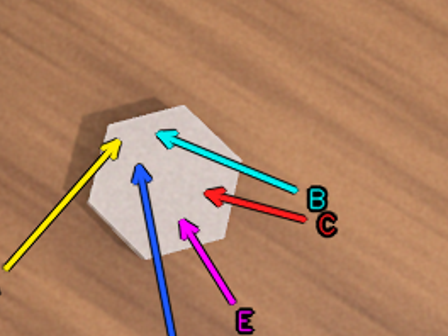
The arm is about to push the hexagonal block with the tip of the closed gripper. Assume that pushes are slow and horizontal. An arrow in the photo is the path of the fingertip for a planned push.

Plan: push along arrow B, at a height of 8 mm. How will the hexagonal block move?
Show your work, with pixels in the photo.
The push goes from (294, 190) to (160, 134).
In the photo, it goes mostly left.
The center of mass is at (162, 182).
The push's line passes above the center of mass.
Pushing left, above the center of mass, turns it counterclockwise.
Answer: It slides, and turns counterclockwise by about 45° (seen from above).
